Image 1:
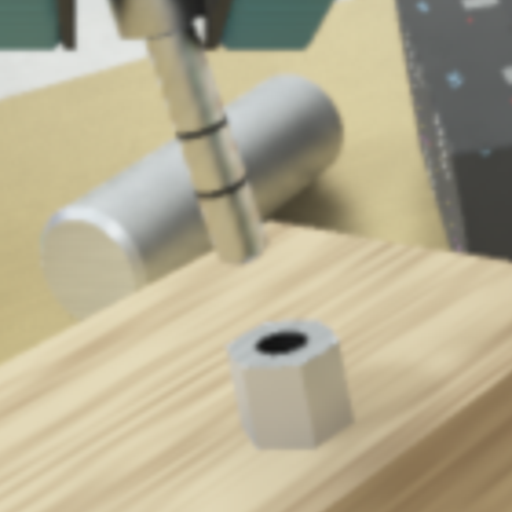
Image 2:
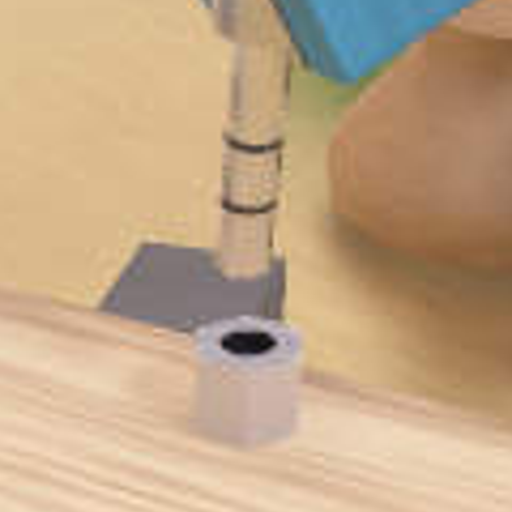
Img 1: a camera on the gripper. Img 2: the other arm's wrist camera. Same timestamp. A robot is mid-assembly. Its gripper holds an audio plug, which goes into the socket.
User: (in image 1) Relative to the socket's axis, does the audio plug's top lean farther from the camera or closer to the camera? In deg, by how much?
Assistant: 1° closer
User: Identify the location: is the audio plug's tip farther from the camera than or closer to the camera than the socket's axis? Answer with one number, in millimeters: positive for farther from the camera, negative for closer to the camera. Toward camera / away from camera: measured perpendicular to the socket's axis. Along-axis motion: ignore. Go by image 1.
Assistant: +1.9
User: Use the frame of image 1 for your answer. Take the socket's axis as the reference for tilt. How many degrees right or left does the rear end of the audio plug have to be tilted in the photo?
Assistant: 7° right.
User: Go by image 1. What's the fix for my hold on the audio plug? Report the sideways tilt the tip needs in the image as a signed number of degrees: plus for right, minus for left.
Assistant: -7°
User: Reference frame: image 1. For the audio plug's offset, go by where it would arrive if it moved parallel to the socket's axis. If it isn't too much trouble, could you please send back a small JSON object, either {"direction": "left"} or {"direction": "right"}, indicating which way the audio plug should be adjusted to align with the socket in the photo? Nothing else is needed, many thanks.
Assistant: {"direction": "right"}
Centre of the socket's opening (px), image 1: (281, 343)
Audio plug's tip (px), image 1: (245, 256)
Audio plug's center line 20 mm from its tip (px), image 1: (193, 101)
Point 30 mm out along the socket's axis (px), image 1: (234, 101)
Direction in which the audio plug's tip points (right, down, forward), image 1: [0.32, 0.93, 0.16]
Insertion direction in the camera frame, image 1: [0.20, 0.97, 0.15]
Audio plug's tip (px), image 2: (241, 269)
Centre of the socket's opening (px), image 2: (248, 343)
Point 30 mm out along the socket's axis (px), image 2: (256, 95)
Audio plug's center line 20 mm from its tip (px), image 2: (256, 108)
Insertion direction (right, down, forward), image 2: [0.06, 0.80, 0.60]
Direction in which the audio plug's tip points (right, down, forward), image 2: [0.02, 0.72, 0.69]
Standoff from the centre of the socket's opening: 10.6 mm
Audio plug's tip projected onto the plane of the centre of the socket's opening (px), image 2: (238, 354)
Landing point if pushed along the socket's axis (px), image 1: (261, 340)
